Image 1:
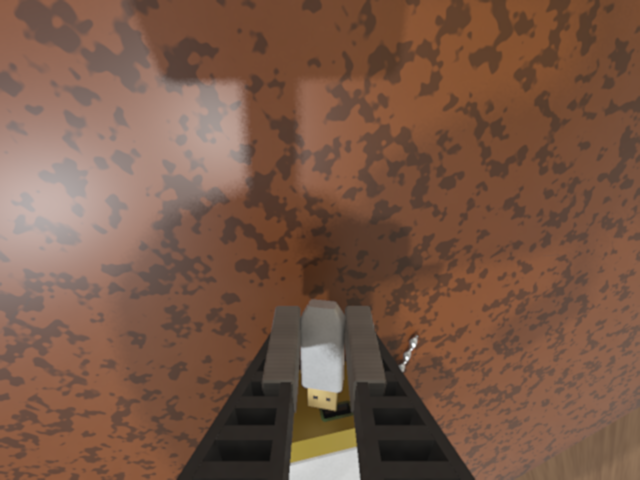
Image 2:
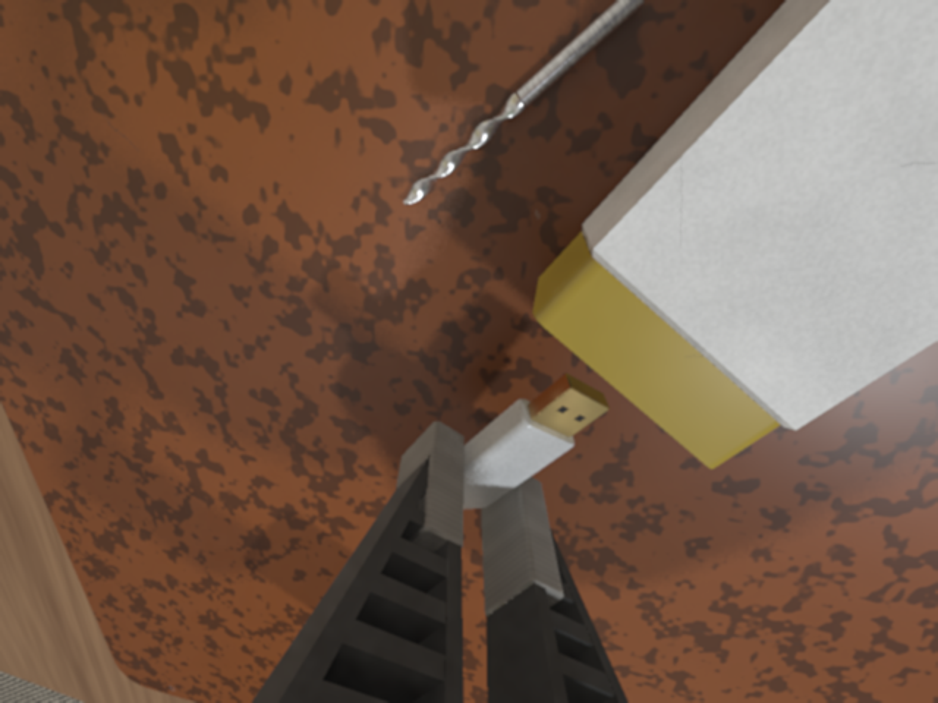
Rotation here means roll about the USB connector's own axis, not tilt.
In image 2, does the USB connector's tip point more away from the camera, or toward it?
Toward
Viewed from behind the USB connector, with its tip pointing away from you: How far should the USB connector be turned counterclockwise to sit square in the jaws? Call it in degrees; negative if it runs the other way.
11.2
